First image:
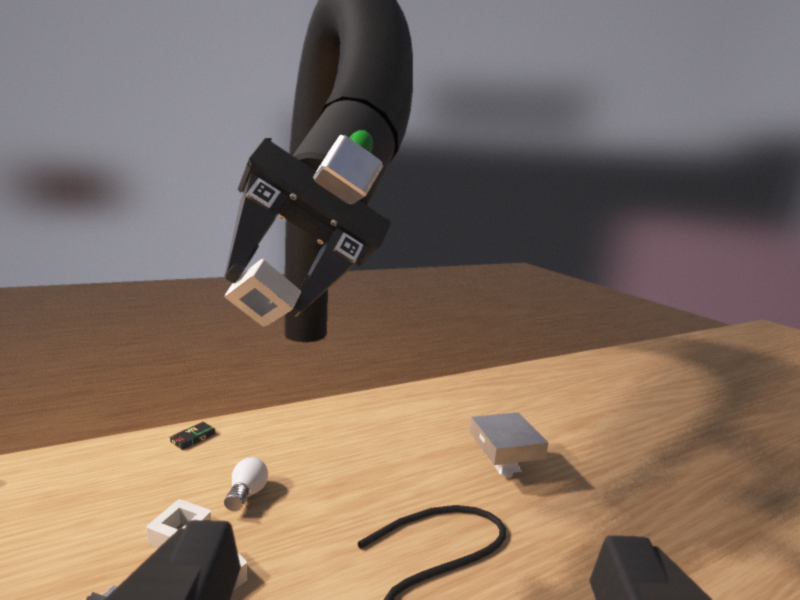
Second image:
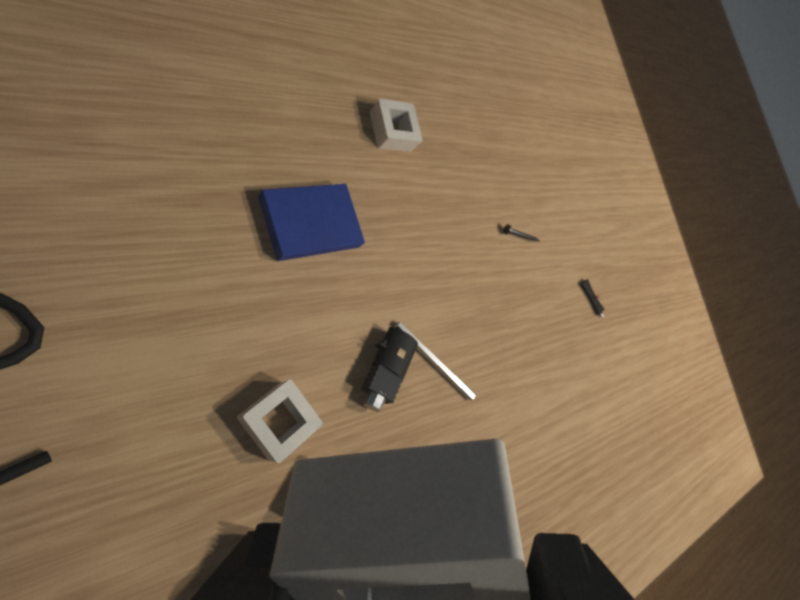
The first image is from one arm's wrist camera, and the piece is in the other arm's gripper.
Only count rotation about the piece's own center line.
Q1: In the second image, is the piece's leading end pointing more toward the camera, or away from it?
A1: Away
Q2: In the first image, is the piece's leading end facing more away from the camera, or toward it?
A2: Toward
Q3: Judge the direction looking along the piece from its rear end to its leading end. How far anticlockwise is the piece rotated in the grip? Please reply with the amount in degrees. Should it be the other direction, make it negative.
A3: +15
